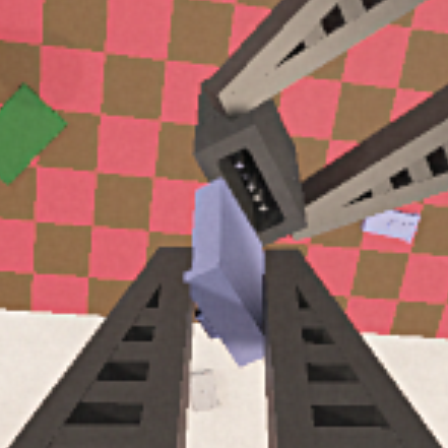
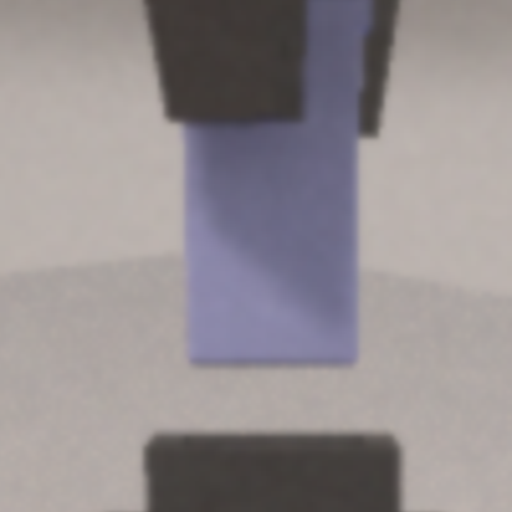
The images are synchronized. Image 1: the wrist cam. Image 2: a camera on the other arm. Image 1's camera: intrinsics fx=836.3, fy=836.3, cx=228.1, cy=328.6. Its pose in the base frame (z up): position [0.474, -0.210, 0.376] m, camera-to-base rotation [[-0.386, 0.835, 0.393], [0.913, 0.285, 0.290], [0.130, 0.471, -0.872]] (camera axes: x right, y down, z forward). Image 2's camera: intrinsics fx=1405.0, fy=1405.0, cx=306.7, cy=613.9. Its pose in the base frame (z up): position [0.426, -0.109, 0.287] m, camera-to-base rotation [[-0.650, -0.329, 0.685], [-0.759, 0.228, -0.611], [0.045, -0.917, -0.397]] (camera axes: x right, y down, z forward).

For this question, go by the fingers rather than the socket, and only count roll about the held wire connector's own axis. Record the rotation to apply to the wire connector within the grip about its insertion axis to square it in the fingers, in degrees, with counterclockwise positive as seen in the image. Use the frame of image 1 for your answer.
-29°
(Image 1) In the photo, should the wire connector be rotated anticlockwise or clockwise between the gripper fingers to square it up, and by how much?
It should be rotated 29° clockwise between the fingers.
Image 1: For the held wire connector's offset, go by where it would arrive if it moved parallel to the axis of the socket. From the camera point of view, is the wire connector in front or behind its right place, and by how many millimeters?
Behind, 2 mm
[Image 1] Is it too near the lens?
No
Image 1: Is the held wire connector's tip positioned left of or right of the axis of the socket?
Left
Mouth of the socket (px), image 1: (251, 191)
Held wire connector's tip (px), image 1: (229, 218)
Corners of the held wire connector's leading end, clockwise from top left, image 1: (194, 190), (221, 176), (263, 246), (237, 258)
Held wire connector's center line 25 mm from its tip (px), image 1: (229, 313)
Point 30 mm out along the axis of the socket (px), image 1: (255, 298)
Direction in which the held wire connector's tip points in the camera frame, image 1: [0.00, -0.58, 0.82]
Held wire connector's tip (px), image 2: (272, 363)
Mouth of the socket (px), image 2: (273, 439)
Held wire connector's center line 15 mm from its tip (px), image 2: (271, 161)
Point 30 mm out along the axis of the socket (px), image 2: (273, 16)
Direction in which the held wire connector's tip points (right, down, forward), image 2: [0.00, 0.97, 0.24]
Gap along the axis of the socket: 5 mm
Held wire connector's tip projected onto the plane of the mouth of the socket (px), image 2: (272, 433)
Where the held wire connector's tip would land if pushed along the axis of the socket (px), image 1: (229, 202)
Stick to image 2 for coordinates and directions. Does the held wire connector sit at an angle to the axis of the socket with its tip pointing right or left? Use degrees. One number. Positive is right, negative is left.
0
